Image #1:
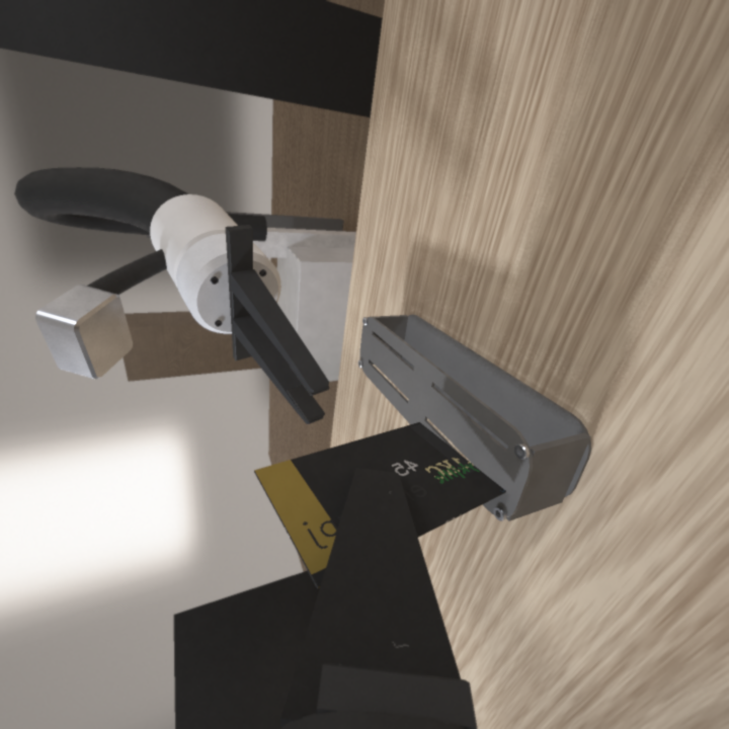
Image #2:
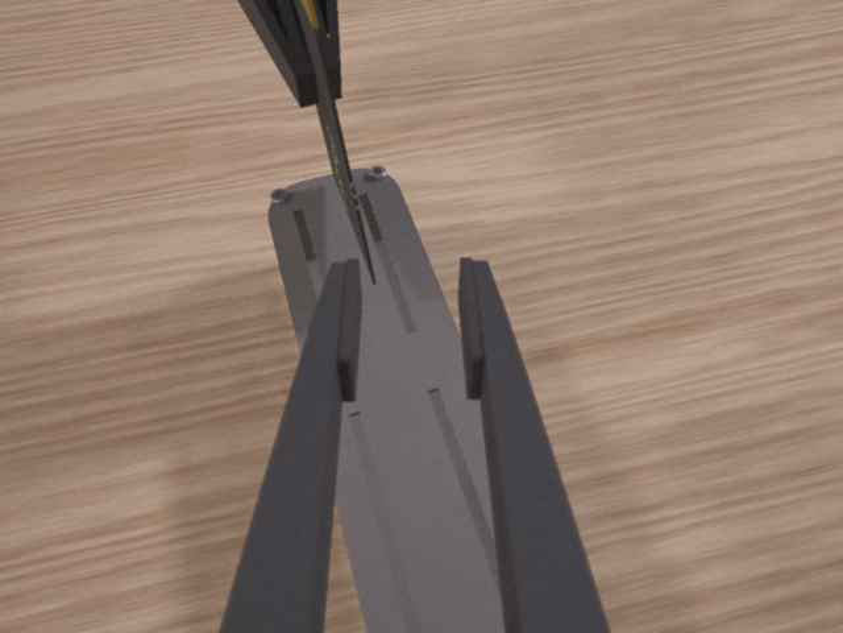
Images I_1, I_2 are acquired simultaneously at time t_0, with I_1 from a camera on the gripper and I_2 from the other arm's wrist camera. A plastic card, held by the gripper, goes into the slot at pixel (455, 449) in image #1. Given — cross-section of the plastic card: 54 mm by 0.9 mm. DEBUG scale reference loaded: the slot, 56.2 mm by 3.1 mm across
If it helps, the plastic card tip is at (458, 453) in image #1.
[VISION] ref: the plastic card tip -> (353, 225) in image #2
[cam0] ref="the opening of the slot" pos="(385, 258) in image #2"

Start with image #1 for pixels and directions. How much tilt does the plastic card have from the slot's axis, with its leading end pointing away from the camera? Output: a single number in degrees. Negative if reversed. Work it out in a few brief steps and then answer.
Leading end at (458, 453)
50 mm back along its center line: (368, 487)
If it were straight, that would be at (358, 476)
The difference has a component of 6.1 px closer to the camera
At about 0.91 px/mm, that's 6.1 / 0.91 = 6.7 mm
Its tail end leans asin(6.7 / 50) = 8° that way, so its leading end points farther from the camera
So: 8
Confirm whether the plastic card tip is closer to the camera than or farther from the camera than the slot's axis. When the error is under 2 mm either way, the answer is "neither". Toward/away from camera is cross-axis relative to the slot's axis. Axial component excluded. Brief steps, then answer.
Image #1: leading end at (458, 453), slot at (455, 449)
Image #2: leading end at (353, 225), slot at (385, 258)
Let g be the gap along the axis, d the offset away from image #1's camera, and s the offset downward in image #1
s ≈ 2.0 mm
In image #1 it looks -0.8 mm out along the axis: 0.82 g + 0.57 d = -0.8
In image #2 it looks 10.9 mm out along the axis: 0.62 g - 0.44 d + 0.65 s = 10.9
Solving: g = 7.2 mm, d = -11.7 mm
So: Closer
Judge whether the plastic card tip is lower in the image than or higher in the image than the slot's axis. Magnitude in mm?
Lower, 2.0 mm
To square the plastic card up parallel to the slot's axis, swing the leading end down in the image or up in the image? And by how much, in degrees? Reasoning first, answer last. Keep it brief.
Leading end at (458, 453)
50 mm back along its center line: (368, 487)
If it were straight, that would be at (358, 476)
The difference has a component of 11.9 px down in the image
At about 2.63 px/mm, that's 11.9 / 2.63 = 4.5 mm
Its tail end leans asin(4.5 / 50) = 5° that way, so its leading end points up in the image
So: Down, 5°
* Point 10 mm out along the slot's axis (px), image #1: (438, 453)
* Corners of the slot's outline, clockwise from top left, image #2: (357, 195), (366, 193), (417, 331), (407, 334)
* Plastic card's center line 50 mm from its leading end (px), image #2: (315, 69)
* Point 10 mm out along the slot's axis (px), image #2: (382, 237)
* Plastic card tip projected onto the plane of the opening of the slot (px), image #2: (355, 240)
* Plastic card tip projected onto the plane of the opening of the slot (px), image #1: (470, 450)
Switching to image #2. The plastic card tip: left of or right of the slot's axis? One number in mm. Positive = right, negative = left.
-8.3
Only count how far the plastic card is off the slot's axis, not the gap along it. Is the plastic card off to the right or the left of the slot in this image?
The left
